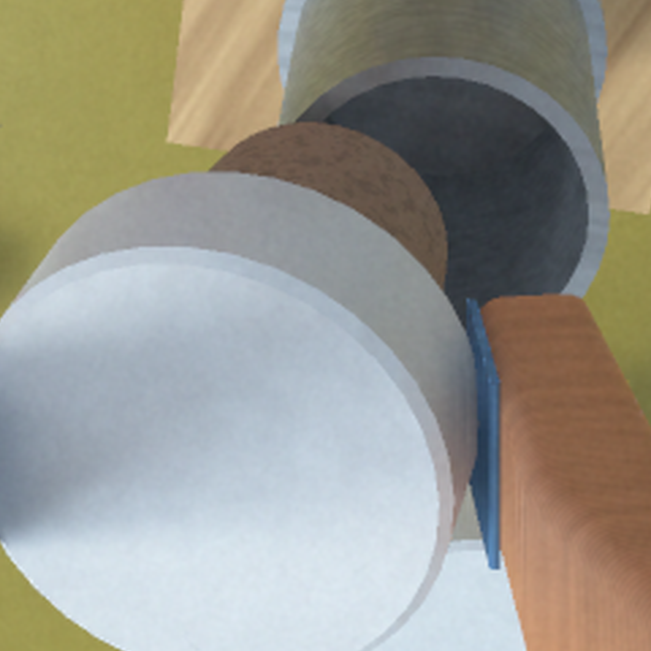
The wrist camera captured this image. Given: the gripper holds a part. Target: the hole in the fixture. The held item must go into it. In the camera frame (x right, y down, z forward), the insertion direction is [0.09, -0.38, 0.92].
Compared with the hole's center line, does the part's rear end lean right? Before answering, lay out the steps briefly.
Leading end at (320, 239)
30 mm back along its center line: (238, 402)
If it were straight, that would be at (298, 400)
The difference has a component of 60.0 px left
At about 11.9 px/mm, that's 60.0 / 11.9 = 5.0 mm
Its rear end leans asin(5.0 / 30) = 10° that way, so its leading end points right
Final answer: no
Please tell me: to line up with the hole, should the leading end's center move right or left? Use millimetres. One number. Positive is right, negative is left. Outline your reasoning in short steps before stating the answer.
Leading end at (320, 239), hole at (435, 216)
Gap along the axis ≈ 3.2 mm
Pushed straight in, it lands at (322, 224)
Its miss has a component of 111.7 px left
Scale that way ≈ 10.34 px/mm
Offset = 111.7 / 10.34 = 10.8 mm
Final answer: 10.8
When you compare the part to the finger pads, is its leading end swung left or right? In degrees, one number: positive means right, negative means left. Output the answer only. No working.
17
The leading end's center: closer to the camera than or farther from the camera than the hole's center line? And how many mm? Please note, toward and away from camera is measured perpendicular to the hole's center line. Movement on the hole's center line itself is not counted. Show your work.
Leading end at (320, 239), hole at (435, 216)
Gap along the axis ≈ 3.2 mm
Pushed straight in, it lands at (322, 224)
Its miss has a component of 18.3 px farther from the camera
Scale that way ≈ 9.28 px/mm
Offset = 18.3 / 9.28 = 2.0 mm
Final answer: 2.0 mm farther
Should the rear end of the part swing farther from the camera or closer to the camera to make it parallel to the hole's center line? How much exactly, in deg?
2° closer
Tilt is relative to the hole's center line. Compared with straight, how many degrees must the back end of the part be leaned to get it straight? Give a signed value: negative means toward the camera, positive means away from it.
-2°
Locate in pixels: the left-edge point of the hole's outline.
(284, 202)
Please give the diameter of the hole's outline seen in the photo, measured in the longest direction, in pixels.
304
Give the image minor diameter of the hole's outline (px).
271
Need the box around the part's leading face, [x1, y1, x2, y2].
[197, 123, 447, 351]
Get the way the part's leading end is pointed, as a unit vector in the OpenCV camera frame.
[0.26, -0.39, 0.88]
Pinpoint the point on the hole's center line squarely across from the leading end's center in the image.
(434, 231)
